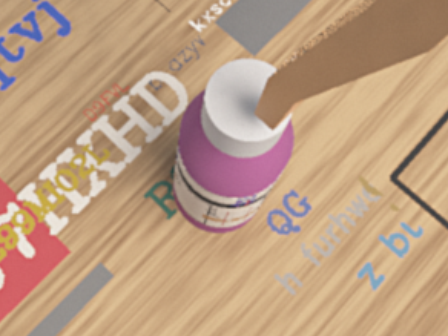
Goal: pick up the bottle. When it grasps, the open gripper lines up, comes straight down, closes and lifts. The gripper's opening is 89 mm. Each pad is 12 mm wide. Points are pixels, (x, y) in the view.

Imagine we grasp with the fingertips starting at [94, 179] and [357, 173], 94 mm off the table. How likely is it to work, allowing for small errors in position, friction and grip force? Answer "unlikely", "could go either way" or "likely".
unlikely
